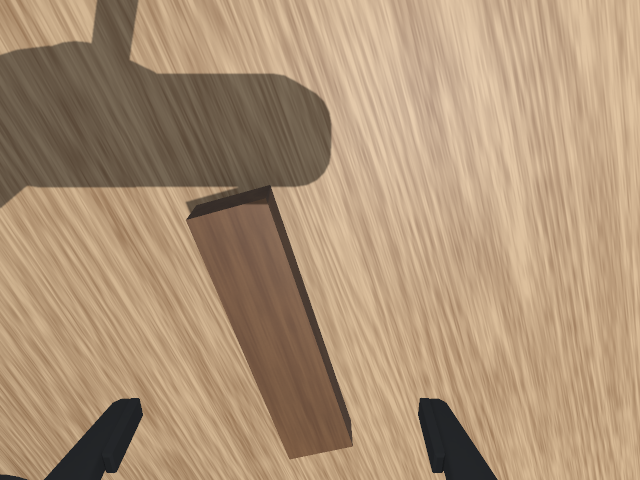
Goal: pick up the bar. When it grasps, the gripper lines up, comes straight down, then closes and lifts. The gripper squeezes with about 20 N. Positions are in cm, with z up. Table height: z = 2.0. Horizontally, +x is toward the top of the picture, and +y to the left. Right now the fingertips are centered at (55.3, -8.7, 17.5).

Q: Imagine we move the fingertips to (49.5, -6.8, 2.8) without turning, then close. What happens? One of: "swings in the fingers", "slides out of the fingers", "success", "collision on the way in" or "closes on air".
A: success

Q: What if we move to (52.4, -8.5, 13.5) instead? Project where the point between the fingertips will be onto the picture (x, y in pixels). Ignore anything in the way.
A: (286, 384)

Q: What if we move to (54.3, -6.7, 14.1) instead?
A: (224, 350)

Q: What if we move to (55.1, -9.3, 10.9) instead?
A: (311, 276)

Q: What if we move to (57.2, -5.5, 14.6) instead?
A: (172, 275)

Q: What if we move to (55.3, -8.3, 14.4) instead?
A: (274, 327)

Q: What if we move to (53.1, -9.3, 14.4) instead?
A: (310, 387)
